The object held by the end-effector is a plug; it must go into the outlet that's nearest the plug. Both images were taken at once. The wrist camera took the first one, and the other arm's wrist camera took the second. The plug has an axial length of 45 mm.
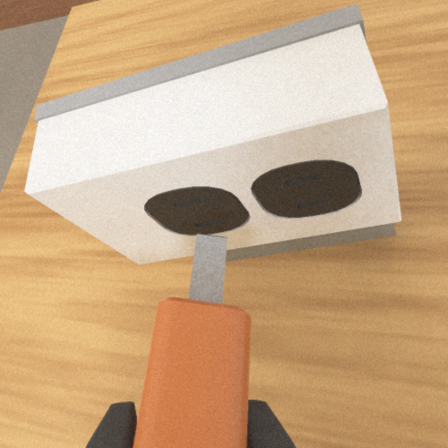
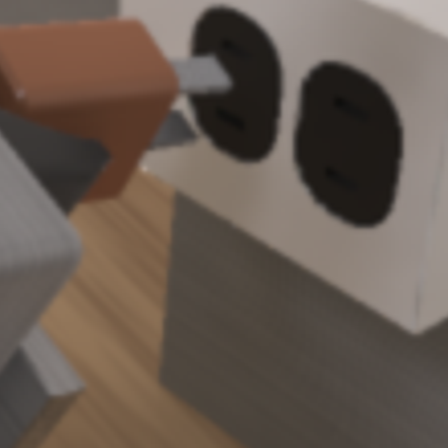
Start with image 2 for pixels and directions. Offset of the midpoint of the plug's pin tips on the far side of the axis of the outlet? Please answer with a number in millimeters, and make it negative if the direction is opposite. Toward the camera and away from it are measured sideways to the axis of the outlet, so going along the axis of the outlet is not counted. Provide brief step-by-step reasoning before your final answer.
Image 2: leading end at (205, 100), outlet at (233, 85)
Image 1: leading end at (210, 249), outlet at (198, 213)
Let g be the gap along the axis, d the offset away from image 2's camera, and s the offset downward in image 2
s ≈ 0.7 mm
In image 2 it looks 5.0 mm out along the axis: 0.75 g + 0.66 d = 5.0
In image 1 it looks 2.4 mm across the axis (right is positive): -0.54 d + 0.84 s = 2.4
Solving: g = 9.6 mm, d = -3.4 mm
Answer: -3.4
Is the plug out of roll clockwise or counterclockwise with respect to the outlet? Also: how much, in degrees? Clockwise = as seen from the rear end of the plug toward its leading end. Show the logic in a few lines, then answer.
Across its leading end, its midline runs from (196, 86) to (215, 114)
Matched to the outlet, that would run from (194, 92) to (217, 107)
So it's rolled about 23° clockwise
Answer: clockwise, 23 degrees
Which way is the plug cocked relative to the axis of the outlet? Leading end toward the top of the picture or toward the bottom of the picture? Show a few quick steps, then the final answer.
Leading end at (205, 100)
30 mm back along its center line: (53, 117)
If it were straight, that would be at (62, 153)
The difference has a component of 37.5 px toward the top of the picture
At about 6.65 px/mm, that's 37.5 / 6.65 = 5.6 mm
Its rear end leans asin(5.6 / 30) = 11° that way, so its leading end points toward the bottom of the picture
Answer: down
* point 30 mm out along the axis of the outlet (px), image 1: (204, 357)
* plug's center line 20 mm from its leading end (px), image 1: (200, 348)
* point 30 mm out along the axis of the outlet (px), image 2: (97, 136)
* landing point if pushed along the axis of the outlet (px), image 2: (247, 84)
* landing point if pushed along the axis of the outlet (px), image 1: (208, 209)
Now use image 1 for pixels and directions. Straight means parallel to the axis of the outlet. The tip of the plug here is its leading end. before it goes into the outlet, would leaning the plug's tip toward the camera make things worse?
no
